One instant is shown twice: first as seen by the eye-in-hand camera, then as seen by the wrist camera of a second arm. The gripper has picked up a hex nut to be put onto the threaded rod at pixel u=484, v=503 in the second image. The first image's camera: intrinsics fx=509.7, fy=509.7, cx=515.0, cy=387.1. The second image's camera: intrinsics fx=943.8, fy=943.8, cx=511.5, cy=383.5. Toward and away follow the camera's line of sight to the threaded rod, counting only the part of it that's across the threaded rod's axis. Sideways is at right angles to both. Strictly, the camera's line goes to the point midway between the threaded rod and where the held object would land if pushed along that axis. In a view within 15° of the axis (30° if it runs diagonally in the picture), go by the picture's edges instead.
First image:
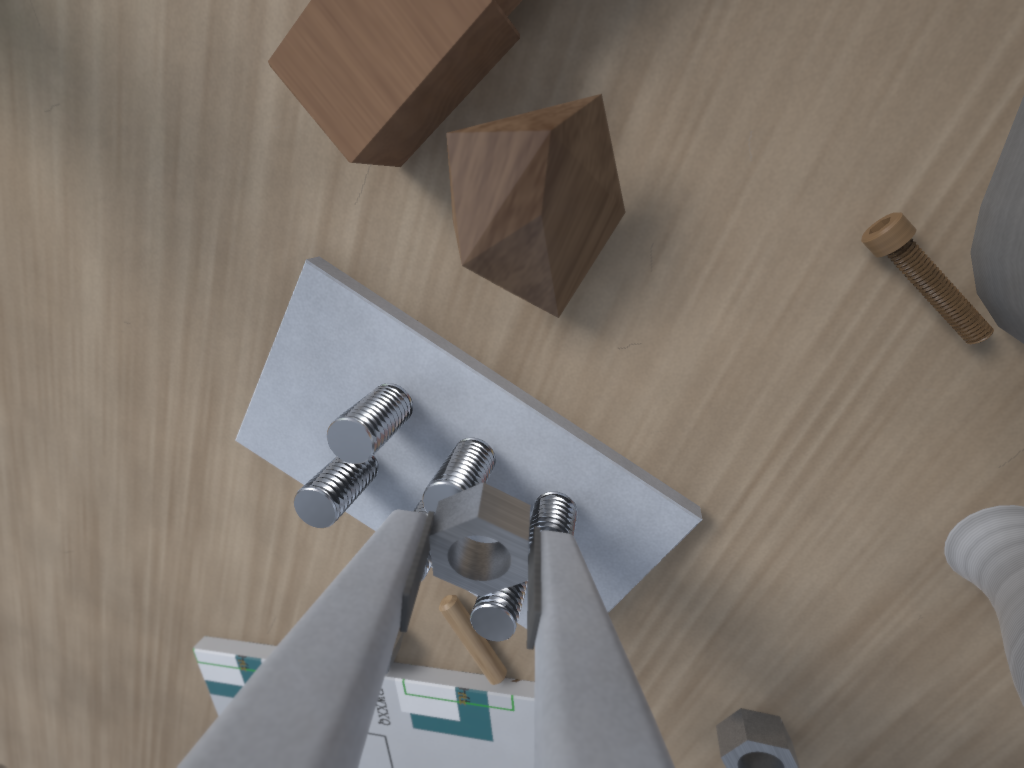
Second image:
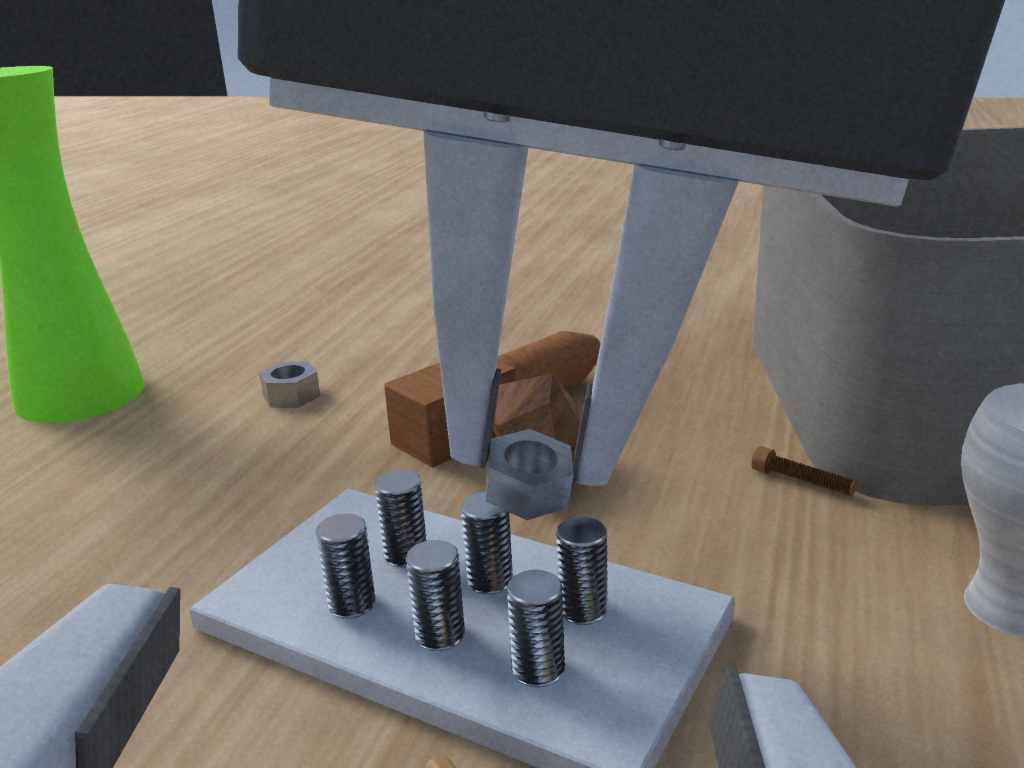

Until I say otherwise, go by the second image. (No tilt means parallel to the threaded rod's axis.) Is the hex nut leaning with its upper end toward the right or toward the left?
Its upper end is leaning toward the right.

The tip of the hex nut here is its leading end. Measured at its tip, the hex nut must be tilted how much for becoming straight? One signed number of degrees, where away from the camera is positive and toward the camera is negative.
-8°

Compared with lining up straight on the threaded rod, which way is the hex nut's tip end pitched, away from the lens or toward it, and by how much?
Away from the lens, 8°

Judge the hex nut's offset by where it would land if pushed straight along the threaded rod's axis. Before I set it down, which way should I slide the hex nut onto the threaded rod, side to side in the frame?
Left
